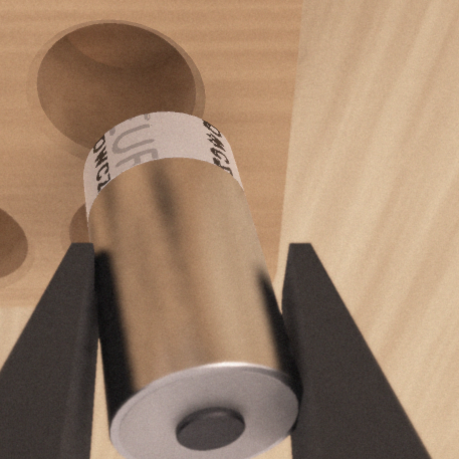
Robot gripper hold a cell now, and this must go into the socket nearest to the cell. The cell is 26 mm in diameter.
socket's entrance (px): [116, 99]
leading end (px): [159, 173]
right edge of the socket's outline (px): [195, 106]
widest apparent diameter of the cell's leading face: 151 px
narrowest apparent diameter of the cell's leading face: 116 px
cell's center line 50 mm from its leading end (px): [209, 425]
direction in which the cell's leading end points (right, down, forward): [-0.16, -0.75, 0.65]
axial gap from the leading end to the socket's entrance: 10 mm
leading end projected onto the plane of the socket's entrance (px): [160, 136]
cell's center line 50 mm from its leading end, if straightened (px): [149, 435]

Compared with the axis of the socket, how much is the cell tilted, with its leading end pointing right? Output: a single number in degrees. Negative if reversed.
-9

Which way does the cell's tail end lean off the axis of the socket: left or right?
right

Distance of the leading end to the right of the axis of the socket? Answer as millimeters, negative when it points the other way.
8

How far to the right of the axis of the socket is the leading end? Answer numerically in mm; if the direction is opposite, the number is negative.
8

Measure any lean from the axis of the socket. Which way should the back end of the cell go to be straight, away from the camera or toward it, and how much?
Away from the camera, 3 degrees.

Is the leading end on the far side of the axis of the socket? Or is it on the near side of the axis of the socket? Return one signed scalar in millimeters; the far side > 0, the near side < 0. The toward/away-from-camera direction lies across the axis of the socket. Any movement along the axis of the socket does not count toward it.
7

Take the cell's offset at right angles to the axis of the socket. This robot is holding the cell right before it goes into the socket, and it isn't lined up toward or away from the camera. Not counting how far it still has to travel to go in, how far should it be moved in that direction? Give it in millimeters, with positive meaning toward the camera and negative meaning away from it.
+7 mm
